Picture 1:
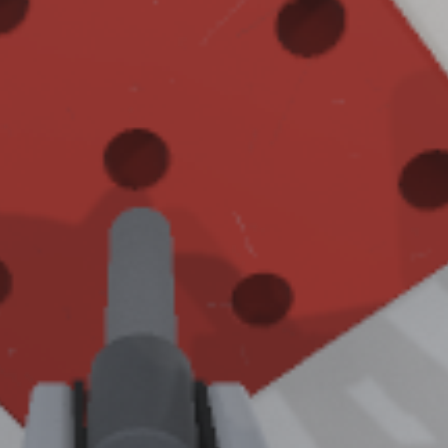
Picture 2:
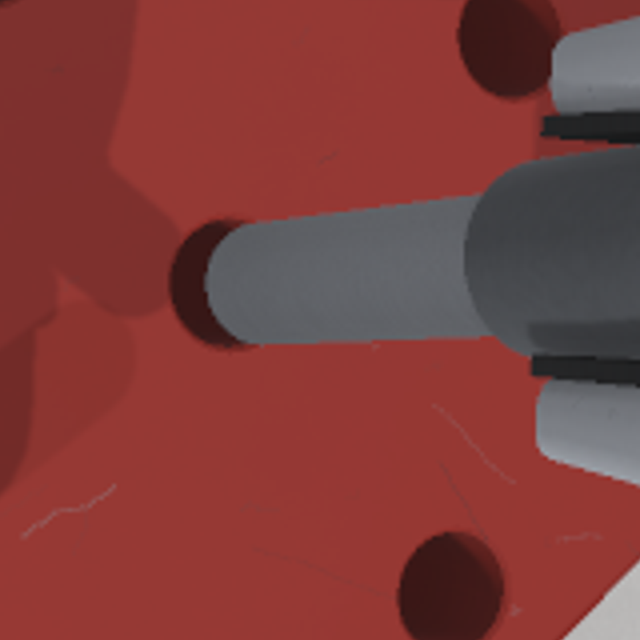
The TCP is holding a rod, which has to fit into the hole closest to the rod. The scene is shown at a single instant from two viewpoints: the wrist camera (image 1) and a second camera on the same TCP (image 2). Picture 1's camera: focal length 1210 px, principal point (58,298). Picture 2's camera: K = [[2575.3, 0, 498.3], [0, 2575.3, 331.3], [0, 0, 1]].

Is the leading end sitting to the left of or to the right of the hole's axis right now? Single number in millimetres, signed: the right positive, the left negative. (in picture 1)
-1
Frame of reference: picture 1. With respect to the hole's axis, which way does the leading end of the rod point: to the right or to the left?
right
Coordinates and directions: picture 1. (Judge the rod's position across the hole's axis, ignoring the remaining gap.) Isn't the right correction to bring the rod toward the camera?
Yes
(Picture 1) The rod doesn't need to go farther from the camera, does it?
No, it doesn't.
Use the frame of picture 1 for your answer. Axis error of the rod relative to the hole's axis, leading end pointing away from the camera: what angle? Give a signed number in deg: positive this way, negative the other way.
1
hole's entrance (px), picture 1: (136,161)
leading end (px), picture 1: (140,234)
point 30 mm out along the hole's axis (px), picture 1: (148,242)
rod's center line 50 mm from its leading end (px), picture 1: (141,420)
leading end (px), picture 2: (261,283)
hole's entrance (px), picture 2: (231,283)
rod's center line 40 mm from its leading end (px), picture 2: (543,260)
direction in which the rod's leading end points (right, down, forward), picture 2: [-0.52, 0.02, 0.85]
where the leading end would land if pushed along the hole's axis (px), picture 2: (172,279)
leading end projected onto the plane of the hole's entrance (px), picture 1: (134,190)
